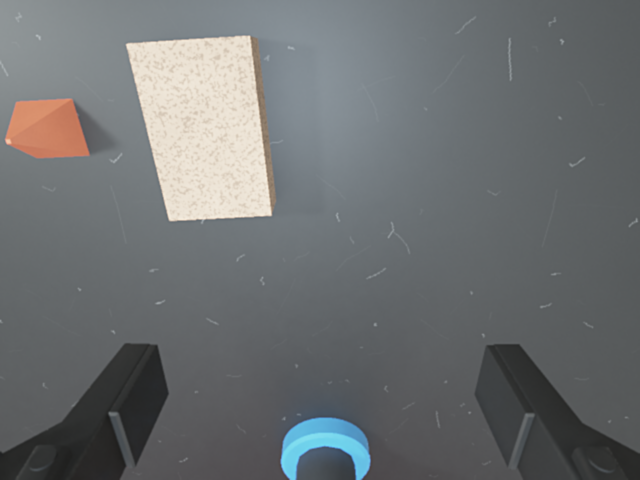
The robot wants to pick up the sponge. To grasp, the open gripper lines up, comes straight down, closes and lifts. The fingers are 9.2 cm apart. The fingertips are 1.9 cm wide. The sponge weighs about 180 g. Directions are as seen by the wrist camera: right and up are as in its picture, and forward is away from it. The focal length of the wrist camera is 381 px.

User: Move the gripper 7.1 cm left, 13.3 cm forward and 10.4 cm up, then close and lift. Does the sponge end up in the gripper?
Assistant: Yes
